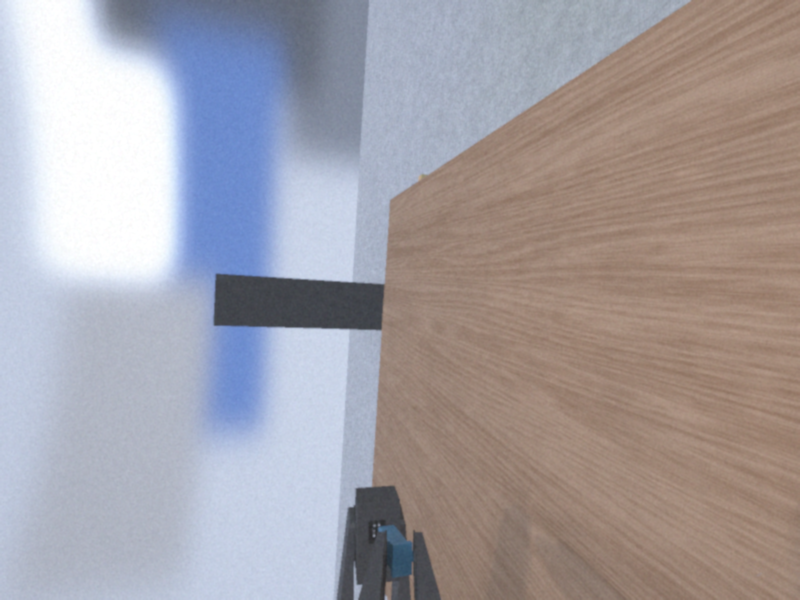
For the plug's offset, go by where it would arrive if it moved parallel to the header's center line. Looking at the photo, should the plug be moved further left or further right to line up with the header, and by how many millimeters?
Further left, 3 mm
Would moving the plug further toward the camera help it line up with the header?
No
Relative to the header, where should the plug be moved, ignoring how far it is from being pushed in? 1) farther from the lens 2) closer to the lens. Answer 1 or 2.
1
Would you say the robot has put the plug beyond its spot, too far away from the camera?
No
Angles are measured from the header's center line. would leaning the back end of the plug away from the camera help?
yes
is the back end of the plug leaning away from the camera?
no
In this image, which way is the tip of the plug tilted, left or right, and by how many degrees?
Left, 11 degrees
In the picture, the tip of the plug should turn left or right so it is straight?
right
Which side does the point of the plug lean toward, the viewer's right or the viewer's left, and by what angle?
The viewer's left, 11°
